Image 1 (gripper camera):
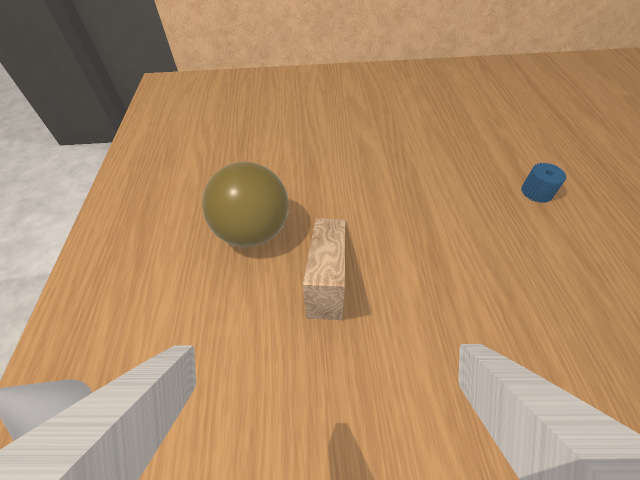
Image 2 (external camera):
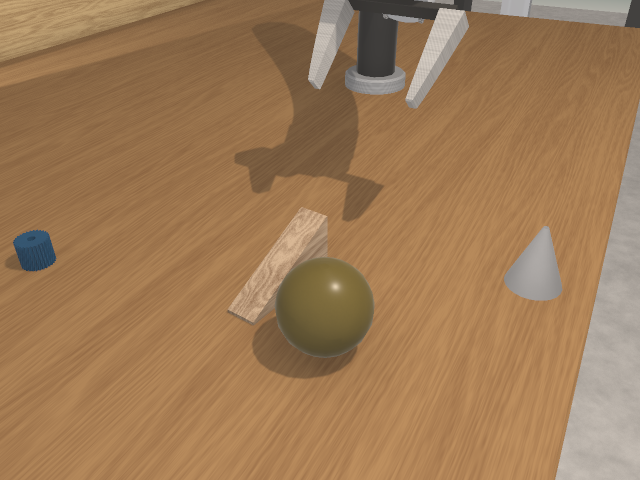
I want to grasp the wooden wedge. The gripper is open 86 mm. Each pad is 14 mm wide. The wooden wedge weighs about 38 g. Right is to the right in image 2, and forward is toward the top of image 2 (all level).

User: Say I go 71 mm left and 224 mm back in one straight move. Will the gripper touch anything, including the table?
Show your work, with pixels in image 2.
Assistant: Path of the gripper's tip: [360, 94] to [247, 244]
Height above the table: 123 mm to 123 mm
Nothing is in the way.
Answer: No
